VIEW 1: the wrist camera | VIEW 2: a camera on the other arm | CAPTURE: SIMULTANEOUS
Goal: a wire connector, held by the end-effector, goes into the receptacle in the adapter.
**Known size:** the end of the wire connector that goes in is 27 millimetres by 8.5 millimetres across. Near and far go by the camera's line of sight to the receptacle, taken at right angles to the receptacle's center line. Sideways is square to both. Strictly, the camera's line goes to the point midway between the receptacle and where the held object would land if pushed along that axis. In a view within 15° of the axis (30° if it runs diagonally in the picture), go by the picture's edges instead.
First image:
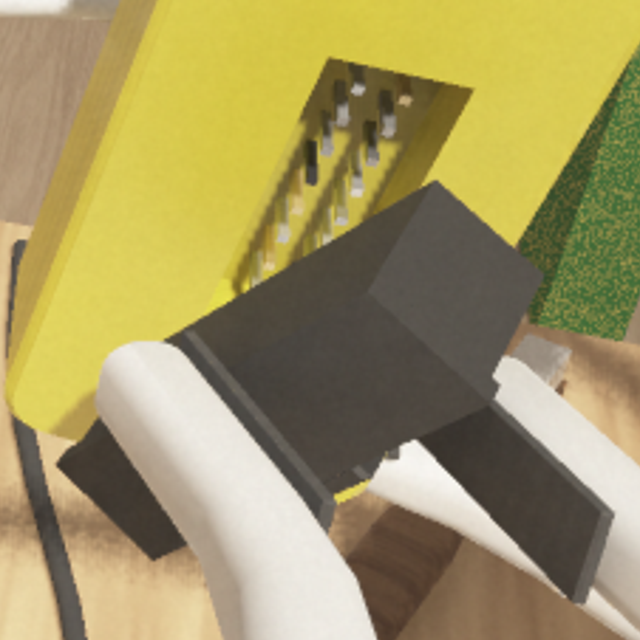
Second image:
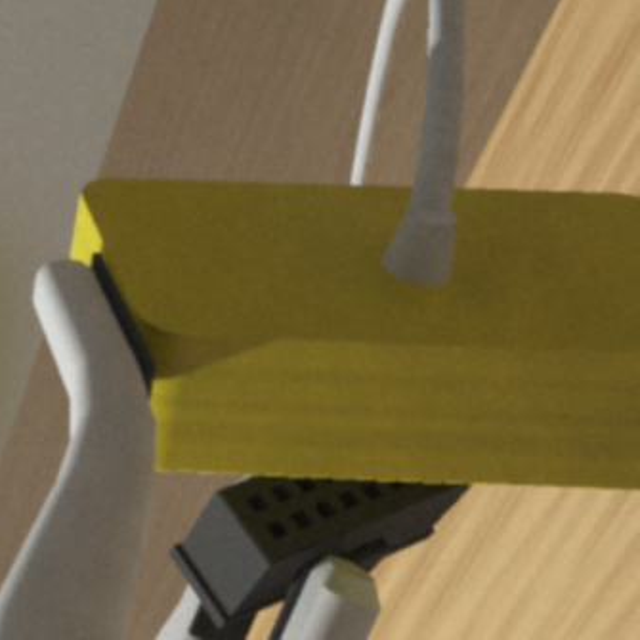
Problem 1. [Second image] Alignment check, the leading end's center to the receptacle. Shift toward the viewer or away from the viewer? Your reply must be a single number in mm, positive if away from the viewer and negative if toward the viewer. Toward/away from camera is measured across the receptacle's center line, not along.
-0.2

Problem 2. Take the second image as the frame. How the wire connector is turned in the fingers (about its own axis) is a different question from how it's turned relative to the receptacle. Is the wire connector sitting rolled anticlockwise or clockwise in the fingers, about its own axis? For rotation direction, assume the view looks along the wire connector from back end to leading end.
clockwise

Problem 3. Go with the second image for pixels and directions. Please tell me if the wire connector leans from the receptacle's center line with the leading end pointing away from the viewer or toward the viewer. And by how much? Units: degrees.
toward, 17°

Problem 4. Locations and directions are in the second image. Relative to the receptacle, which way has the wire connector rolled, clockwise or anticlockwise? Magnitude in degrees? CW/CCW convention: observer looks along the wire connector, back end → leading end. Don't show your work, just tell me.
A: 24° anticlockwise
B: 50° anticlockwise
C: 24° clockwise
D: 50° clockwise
C

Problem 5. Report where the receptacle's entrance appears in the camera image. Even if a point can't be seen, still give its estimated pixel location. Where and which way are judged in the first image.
(327, 215)

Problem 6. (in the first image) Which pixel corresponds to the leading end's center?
(329, 313)

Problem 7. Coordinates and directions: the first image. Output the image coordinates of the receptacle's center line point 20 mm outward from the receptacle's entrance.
(338, 412)

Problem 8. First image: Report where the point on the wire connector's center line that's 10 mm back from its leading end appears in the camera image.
(278, 394)

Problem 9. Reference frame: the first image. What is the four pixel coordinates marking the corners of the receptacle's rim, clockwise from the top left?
(328, 56), (475, 88), (326, 357), (199, 324)

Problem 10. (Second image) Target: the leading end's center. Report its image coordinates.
(350, 482)

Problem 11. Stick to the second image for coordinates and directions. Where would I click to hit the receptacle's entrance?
(375, 402)

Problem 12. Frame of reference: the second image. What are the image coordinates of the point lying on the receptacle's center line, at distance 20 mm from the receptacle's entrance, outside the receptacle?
(330, 551)

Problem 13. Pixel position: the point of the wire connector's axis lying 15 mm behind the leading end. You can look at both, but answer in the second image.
(298, 546)

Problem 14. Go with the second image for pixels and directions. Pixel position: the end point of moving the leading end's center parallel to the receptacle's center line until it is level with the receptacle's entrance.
(374, 401)

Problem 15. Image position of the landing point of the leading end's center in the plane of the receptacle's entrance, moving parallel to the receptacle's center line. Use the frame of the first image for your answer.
(323, 214)
